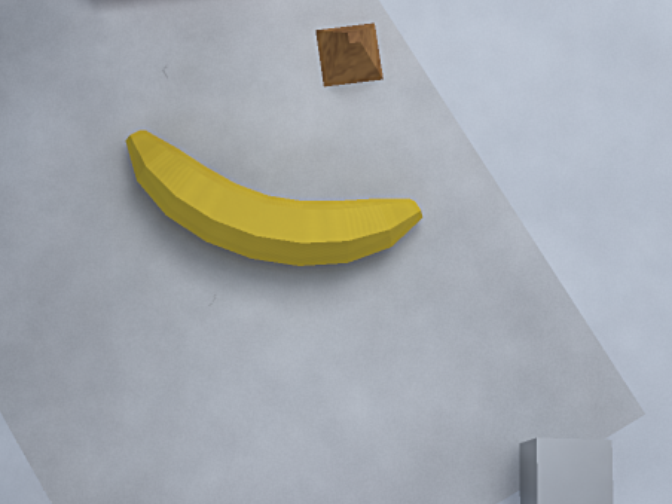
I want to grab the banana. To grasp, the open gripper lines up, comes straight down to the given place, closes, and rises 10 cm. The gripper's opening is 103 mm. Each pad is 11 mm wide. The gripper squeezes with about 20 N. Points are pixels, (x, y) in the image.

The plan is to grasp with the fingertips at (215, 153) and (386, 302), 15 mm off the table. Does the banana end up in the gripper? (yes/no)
no
